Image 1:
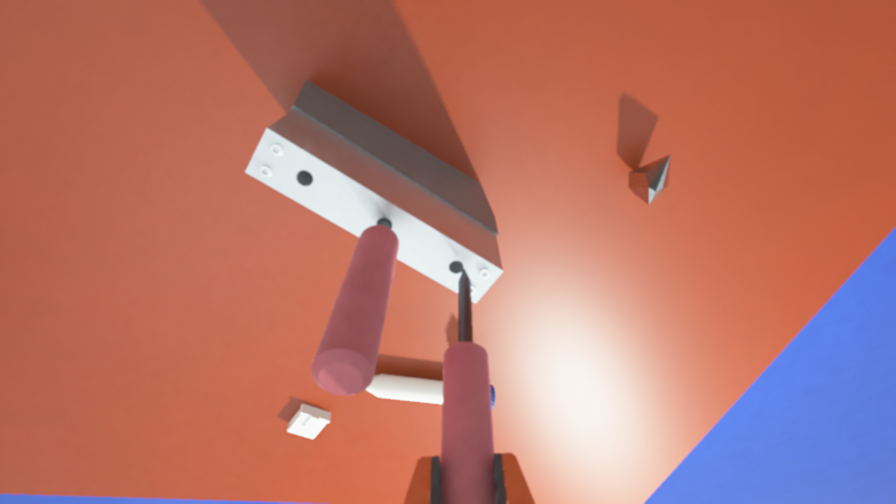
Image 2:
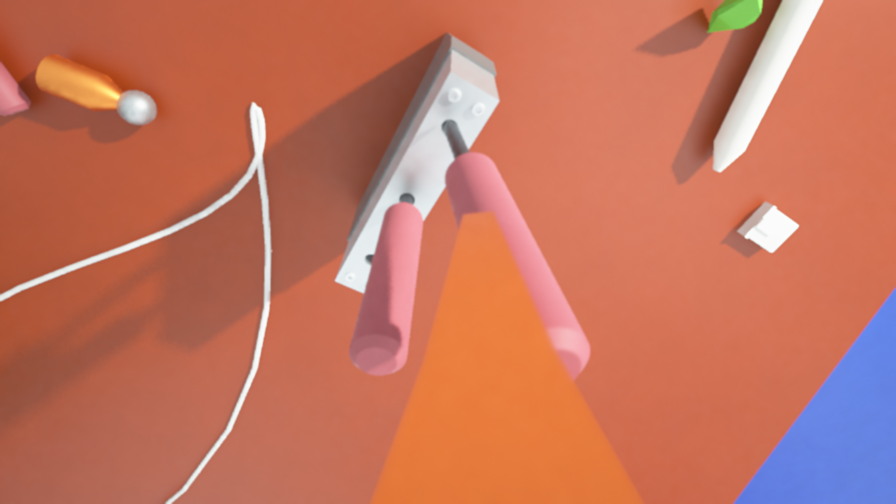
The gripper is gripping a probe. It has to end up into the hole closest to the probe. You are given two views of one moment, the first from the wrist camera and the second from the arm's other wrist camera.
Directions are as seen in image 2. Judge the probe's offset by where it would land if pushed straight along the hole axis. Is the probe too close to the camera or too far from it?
Too close

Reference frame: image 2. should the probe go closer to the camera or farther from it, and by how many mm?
farther from the camera, 3 mm

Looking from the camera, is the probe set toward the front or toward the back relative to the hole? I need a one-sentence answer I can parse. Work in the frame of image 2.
It is set toward the front.

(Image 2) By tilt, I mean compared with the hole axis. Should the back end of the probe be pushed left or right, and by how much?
Left, 9°

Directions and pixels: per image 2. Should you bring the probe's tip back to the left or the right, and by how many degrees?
The right, 9°

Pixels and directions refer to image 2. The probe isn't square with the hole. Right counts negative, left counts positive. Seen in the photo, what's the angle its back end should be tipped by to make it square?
9°

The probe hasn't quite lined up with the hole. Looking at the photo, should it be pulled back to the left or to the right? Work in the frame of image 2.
It should be pulled back to the right.

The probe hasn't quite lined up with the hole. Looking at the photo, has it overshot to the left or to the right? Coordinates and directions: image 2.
It has overshot to the left.
